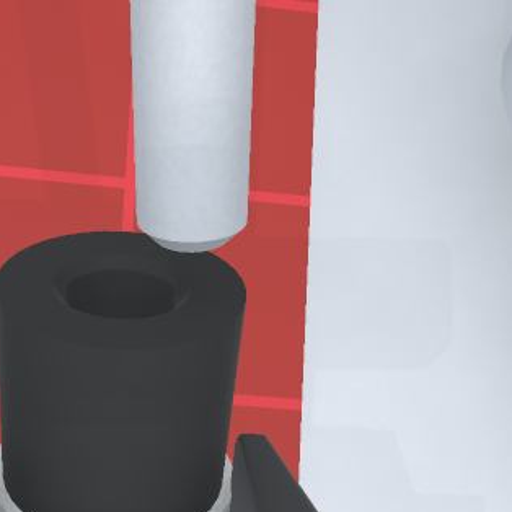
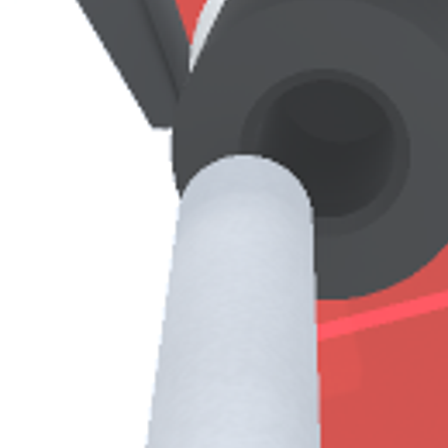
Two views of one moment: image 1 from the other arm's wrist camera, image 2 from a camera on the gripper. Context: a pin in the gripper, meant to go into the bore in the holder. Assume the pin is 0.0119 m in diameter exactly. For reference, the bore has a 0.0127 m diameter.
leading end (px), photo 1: (191,237)
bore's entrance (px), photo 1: (121,284)
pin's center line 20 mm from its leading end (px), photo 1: (192,42)
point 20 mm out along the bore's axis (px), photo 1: (128,99)
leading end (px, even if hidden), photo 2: (245,213)
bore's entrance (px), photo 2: (324,154)
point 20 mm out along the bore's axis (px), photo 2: (307,228)
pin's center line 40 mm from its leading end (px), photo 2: (235,397)
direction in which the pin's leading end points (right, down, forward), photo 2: [0.03, -0.48, 0.88]
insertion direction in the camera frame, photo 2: [0.11, -0.47, 0.87]
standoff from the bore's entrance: 5.0 mm
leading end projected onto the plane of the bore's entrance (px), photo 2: (250,195)
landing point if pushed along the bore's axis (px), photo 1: (188,279)

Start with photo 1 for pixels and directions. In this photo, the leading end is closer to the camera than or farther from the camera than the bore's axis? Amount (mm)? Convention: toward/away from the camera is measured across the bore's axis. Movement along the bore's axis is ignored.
farther, 2.2 mm

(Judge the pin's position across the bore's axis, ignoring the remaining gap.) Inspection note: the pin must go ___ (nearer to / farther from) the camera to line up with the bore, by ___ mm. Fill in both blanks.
Nearer to, 2.2 mm

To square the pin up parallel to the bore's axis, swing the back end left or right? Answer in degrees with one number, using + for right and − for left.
4.5

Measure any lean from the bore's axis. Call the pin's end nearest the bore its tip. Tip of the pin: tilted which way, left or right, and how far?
4.5° to the right

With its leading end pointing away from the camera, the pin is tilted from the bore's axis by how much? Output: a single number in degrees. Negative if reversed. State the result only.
-1.5

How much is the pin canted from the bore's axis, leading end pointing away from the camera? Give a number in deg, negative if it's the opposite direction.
-1.5

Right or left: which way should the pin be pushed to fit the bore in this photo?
It should be pushed to the left.

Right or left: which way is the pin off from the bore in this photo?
It's off to the right.

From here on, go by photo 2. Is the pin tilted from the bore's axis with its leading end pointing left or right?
left

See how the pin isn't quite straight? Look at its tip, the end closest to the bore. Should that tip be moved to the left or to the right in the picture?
Right
